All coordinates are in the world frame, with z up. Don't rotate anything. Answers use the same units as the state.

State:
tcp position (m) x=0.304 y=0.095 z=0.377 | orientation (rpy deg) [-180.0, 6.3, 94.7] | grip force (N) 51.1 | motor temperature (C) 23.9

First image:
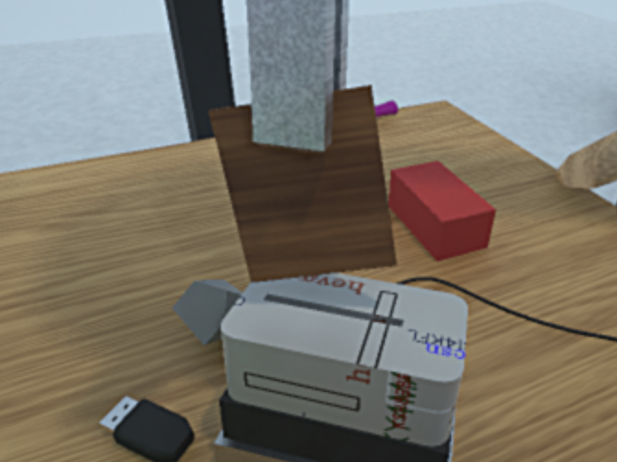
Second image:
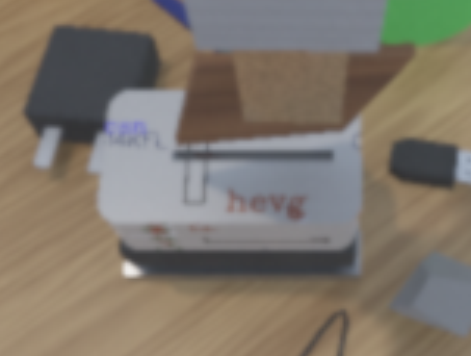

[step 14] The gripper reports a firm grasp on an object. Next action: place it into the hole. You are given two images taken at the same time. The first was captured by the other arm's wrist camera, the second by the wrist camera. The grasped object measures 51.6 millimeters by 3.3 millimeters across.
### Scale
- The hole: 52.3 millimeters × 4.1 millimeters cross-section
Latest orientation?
[-180.0, 6.3, 94.7]
